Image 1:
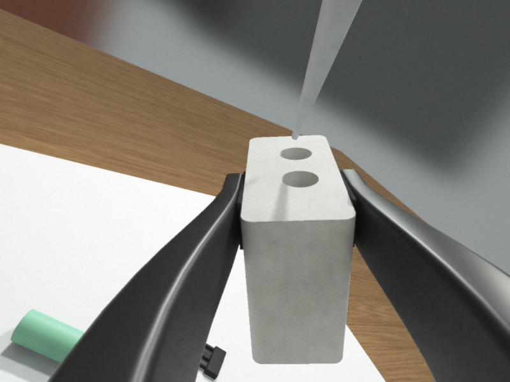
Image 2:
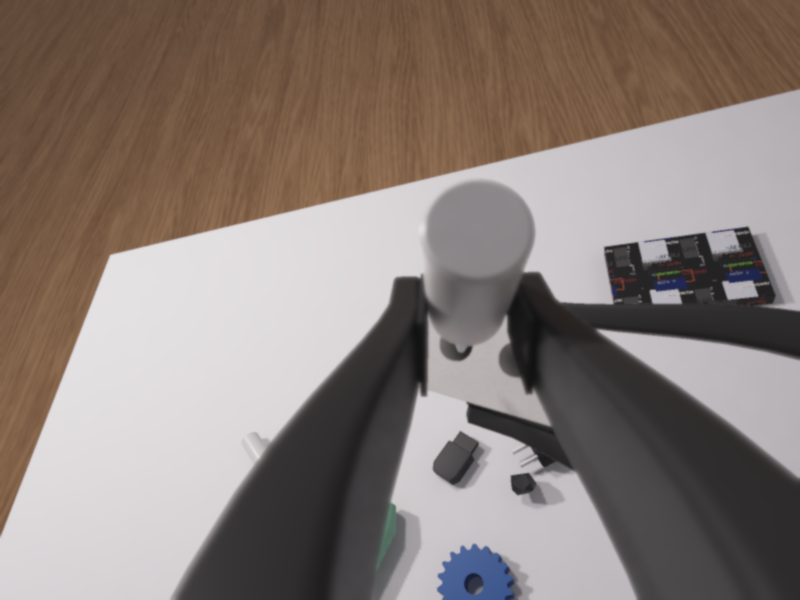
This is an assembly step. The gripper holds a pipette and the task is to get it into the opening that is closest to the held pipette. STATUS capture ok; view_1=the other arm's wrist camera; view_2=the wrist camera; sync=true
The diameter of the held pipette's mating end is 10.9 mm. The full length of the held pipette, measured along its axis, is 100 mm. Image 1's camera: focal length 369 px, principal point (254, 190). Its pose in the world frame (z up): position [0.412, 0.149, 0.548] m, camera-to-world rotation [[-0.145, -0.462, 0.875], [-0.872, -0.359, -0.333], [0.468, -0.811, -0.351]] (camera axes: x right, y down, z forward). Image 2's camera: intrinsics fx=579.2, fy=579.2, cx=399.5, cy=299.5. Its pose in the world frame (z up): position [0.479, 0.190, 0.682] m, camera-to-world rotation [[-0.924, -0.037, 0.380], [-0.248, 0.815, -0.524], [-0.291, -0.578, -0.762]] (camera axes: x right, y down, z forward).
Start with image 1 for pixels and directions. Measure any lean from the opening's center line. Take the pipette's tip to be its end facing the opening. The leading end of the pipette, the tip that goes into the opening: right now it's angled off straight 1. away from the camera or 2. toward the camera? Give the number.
1
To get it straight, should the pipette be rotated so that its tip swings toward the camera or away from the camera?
Toward the camera
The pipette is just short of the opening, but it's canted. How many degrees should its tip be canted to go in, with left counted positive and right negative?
-16°
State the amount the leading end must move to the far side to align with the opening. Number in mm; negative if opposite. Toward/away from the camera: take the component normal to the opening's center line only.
4.3
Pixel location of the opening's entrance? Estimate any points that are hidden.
(295, 153)
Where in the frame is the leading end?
(294, 138)
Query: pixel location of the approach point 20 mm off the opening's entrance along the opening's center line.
(295, 99)
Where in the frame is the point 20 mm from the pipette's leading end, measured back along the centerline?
(312, 86)
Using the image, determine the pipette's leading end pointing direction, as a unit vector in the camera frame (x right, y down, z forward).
[-0.21, 0.71, 0.67]
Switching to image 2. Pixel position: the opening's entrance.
(455, 344)
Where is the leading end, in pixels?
(461, 349)
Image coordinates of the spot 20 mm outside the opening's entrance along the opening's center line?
(437, 344)
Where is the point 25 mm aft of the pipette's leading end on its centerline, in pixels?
(463, 332)
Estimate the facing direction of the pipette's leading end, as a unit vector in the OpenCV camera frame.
[0.08, 0.27, 0.96]
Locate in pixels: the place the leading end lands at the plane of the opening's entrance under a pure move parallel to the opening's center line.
(467, 349)
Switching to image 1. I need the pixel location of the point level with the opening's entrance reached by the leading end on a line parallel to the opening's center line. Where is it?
(294, 158)
